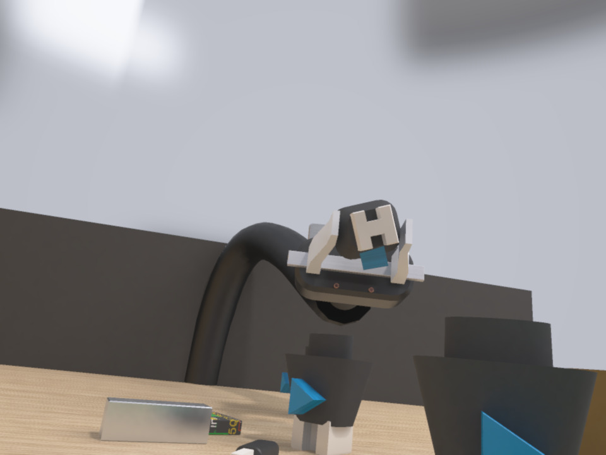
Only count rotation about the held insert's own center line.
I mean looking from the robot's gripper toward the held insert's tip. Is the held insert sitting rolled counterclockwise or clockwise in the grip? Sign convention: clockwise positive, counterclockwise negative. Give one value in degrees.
+19
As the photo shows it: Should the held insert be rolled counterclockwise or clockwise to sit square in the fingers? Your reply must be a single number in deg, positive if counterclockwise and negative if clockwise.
-19
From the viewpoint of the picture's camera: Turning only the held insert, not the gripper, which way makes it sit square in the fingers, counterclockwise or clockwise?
Clockwise
